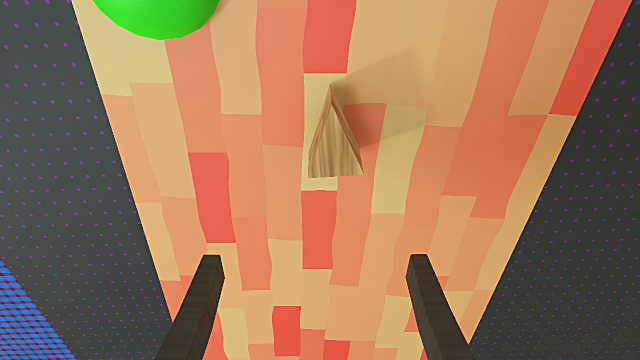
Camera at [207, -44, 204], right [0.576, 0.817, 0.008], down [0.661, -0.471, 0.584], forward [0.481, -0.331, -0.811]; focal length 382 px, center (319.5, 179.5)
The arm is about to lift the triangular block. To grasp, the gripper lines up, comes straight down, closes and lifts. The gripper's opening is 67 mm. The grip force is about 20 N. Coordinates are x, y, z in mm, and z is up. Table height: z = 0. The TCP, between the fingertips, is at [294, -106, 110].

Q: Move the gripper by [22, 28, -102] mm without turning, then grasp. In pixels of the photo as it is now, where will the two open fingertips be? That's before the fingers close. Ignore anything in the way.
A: [319, 133] and [434, 134]

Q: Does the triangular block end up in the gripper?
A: No

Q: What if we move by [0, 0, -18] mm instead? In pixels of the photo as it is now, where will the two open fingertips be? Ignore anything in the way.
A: [231, 232] and [398, 232]

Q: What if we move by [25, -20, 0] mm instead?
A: [229, 319] and [392, 318]

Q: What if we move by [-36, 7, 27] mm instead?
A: [122, 257] and [387, 257]

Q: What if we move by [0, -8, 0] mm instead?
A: [207, 275] and [388, 275]

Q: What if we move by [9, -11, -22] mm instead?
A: [229, 250] and [385, 250]

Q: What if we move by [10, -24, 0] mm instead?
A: [196, 304] and [365, 304]
